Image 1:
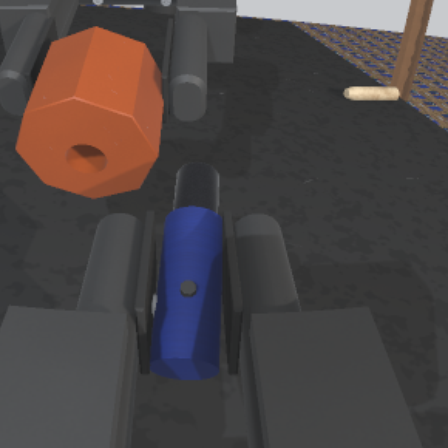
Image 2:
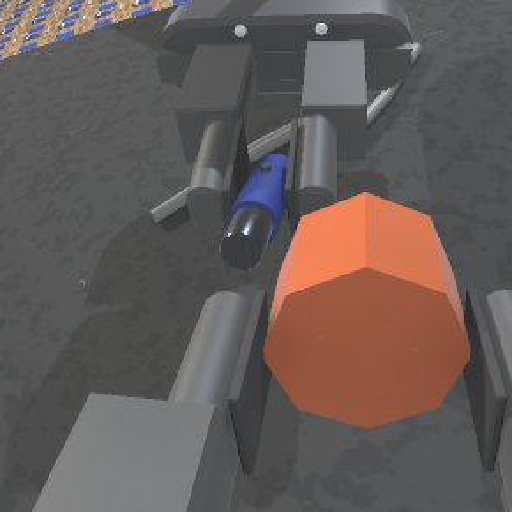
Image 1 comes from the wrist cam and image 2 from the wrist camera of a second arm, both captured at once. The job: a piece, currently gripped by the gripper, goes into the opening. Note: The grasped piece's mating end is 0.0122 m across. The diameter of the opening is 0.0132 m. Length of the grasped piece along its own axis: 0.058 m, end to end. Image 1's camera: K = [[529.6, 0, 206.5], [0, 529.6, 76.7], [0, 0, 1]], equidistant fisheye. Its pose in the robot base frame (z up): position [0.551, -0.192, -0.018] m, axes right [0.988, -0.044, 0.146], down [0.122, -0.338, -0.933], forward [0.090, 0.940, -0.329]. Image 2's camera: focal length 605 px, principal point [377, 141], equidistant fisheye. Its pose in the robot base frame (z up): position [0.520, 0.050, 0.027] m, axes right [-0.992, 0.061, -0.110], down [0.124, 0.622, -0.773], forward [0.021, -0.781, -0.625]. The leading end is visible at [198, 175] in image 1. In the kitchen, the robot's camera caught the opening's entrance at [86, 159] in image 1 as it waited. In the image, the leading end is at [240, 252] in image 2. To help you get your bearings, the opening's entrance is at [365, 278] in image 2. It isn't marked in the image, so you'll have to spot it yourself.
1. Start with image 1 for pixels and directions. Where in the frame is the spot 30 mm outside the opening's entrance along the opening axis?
[68, 240]
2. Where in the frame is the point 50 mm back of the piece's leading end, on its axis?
[186, 336]
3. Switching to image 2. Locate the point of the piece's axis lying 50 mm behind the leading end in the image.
[272, 182]
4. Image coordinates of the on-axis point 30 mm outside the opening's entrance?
[365, 225]
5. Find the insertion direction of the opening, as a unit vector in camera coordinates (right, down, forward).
[0.02, 0.33, -0.94]
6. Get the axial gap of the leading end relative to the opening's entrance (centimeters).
0.77 cm
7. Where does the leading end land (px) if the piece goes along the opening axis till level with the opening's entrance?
[235, 266]
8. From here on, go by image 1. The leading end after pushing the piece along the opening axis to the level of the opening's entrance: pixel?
[198, 155]
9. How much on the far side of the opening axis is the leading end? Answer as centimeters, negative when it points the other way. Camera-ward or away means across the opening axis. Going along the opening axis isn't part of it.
-0.83
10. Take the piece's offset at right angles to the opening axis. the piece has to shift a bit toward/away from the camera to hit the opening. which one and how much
away, 8.3 mm
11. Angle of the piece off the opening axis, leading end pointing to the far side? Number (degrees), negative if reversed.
-1.0
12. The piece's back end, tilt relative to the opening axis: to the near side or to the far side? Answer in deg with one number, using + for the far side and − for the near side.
1.0
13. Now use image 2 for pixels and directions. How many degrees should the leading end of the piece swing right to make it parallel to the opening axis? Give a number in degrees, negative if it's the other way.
2.4
